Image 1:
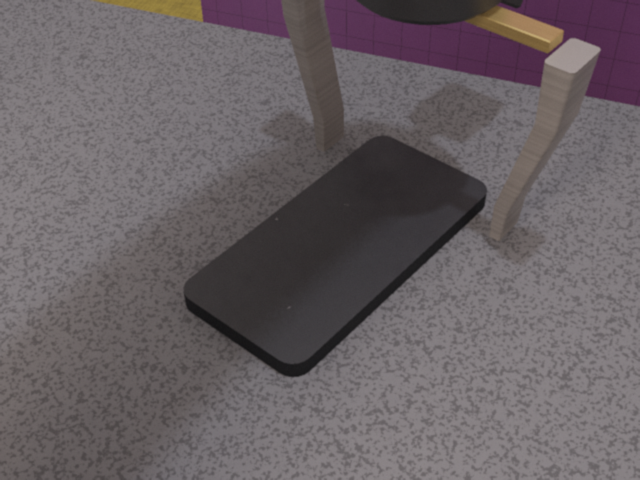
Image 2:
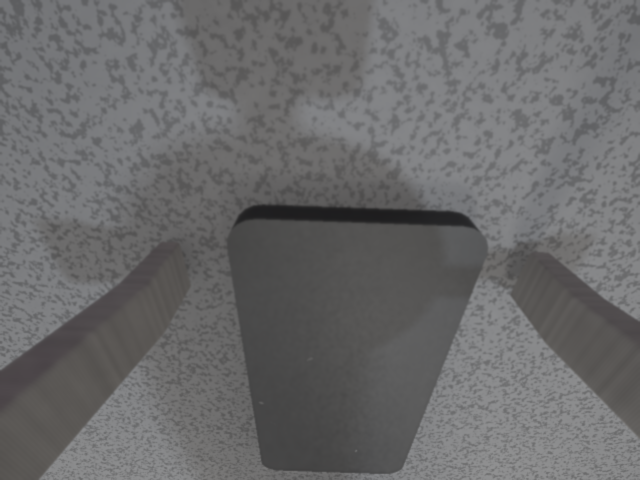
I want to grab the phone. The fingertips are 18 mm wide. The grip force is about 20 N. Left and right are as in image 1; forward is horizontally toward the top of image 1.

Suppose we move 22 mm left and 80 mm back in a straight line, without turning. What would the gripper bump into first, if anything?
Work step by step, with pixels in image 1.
Path of the gripper's tip: (412, 183) to (377, 296)
Height above the table: 5 mm to 5 mm
After 37 mm, a finger hits the phone at (306, 188).
Answer: The phone
